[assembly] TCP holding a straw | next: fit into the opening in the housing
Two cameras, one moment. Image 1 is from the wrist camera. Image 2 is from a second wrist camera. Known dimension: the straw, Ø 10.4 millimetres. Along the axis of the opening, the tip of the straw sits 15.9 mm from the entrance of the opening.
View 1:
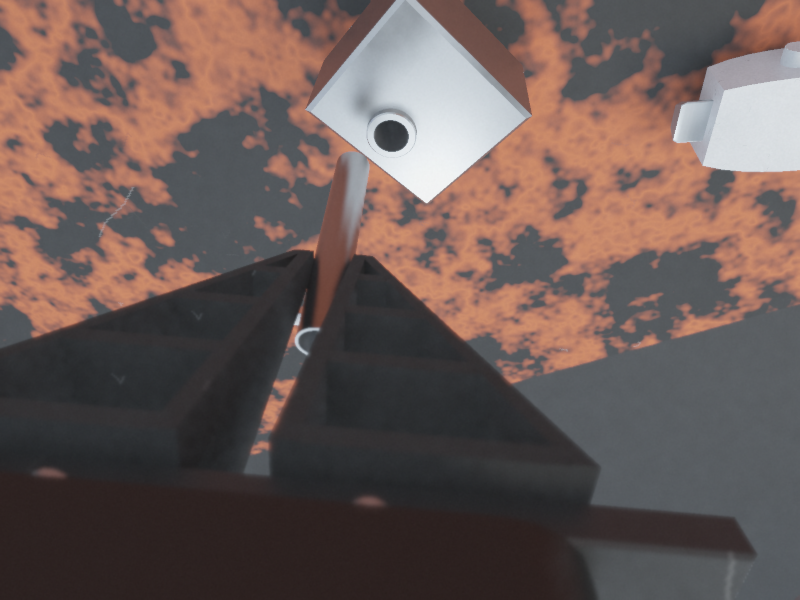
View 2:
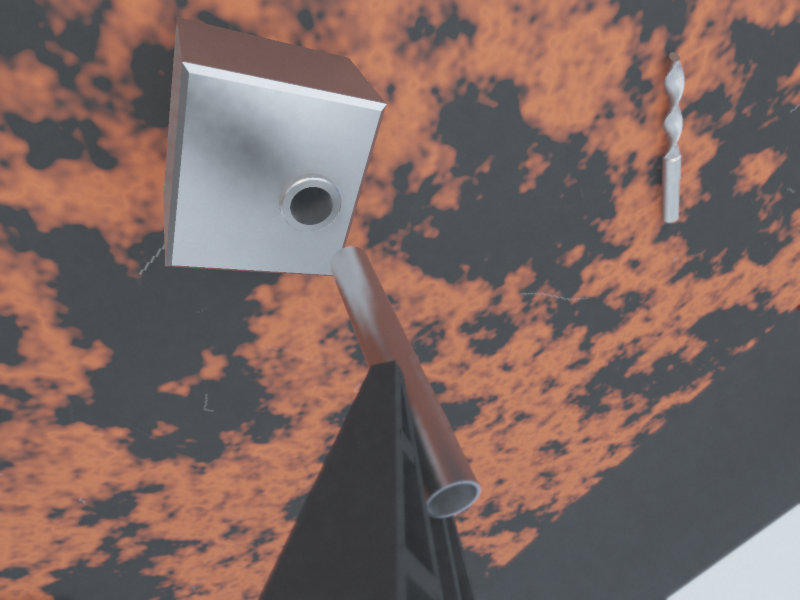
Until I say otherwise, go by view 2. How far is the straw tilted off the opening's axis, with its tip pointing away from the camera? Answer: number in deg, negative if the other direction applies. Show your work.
Tip at [349, 263]
50 mm back along its center line: [410, 403]
If it were straight, that would be at [411, 405]
The difference has a component of 2.1 px closer to the camera
At about 2.98 px/mm, that's 2.1 / 2.98 = 0.7 mm
Its tail end leans asin(0.7 / 50) = 1° that way, so its tip points farther from the camera
=> +1
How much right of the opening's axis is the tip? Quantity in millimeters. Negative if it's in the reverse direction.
+3.3
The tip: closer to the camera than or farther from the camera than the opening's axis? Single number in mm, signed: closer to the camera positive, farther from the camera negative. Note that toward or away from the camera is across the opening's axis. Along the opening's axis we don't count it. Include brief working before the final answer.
View 2: tip at [349, 263], opening at [311, 206]
View 1: tip at [353, 165], opening at [391, 136]
Let g be the gap along the axis, d the offset away from view 2's camera, and s the offset to the right in view 2
s ≈ 3.3 mm
In view 2 it looks 17.2 mm out along the axis: 0.53 g + 0.85 d - 0.02 s = 17.2
In view 1 it looks -10.5 mm across the axis (right is positive): -1.0 d - 0.01 s = -10.5
Solving: g = 15.8 mm, d = 10.5 mm
=> -10.5
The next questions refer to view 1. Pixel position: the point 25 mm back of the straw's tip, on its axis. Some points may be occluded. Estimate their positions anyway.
[343, 214]
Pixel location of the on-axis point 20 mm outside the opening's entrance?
[386, 170]
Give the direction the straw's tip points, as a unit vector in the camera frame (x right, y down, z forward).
[0.05, -0.72, 0.69]
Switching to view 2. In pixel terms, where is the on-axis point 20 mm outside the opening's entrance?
[328, 246]
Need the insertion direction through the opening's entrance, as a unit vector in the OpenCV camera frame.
[-0.32, -0.62, 0.72]
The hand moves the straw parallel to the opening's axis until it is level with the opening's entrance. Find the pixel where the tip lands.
[335, 231]
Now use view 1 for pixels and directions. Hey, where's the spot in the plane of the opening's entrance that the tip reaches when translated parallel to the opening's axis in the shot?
[359, 139]
